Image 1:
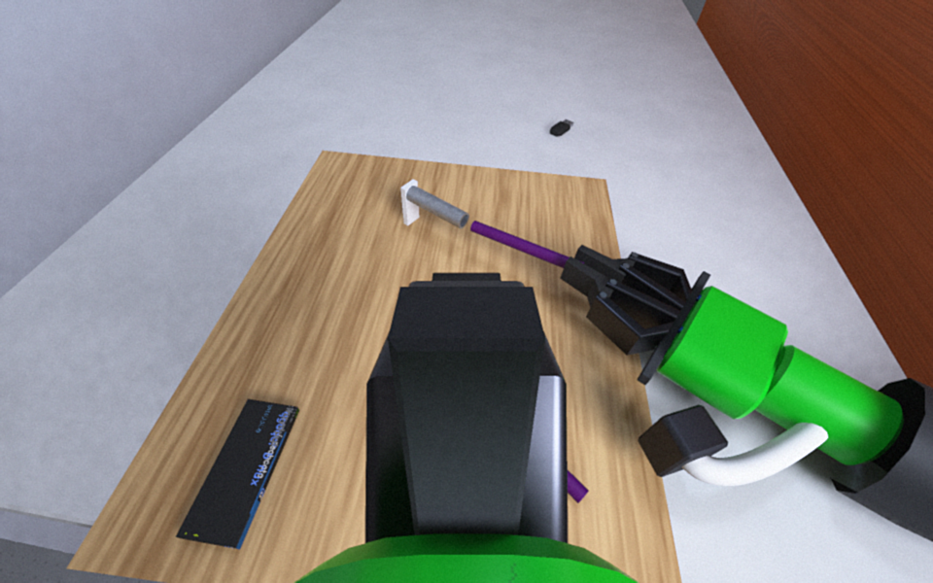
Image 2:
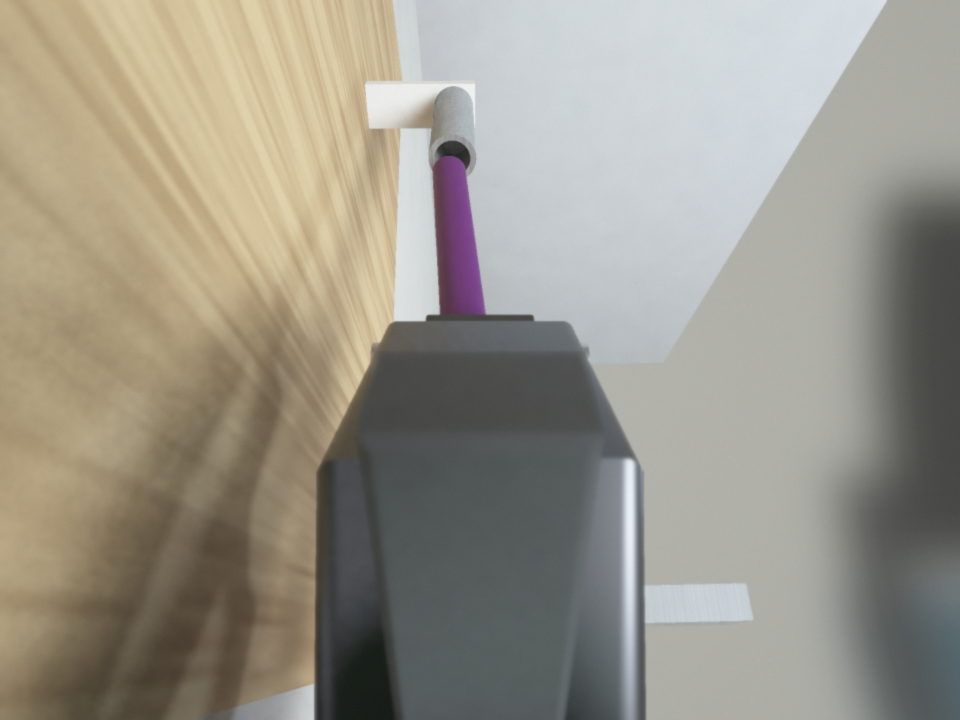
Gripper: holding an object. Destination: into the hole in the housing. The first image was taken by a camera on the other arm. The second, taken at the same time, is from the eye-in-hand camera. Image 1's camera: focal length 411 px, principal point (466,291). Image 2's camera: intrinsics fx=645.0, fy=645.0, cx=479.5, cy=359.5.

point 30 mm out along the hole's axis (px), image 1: (493,236)
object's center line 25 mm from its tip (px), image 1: (500,236)
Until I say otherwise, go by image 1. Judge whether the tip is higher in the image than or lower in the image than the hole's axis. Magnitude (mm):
0.1 mm lower
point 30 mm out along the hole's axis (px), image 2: (451,197)
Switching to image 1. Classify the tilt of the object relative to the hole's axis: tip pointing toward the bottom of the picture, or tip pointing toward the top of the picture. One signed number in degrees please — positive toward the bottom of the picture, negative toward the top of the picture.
6
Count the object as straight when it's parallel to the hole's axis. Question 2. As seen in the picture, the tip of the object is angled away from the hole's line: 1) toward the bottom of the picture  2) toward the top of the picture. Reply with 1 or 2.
1
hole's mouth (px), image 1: (464,220)
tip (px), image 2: (449,171)
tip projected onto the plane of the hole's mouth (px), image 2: (449,161)
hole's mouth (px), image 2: (452,158)
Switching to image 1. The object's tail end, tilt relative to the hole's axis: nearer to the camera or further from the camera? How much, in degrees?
1° further
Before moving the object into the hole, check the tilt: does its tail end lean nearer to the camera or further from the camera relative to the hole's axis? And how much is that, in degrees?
1° further
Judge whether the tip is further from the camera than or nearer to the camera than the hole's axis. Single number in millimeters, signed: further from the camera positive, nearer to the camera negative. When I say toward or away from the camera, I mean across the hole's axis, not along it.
1.1
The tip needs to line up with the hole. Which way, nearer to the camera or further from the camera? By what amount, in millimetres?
1.1 mm nearer
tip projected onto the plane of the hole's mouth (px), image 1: (464,221)
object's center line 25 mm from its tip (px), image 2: (453,213)
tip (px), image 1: (473,225)
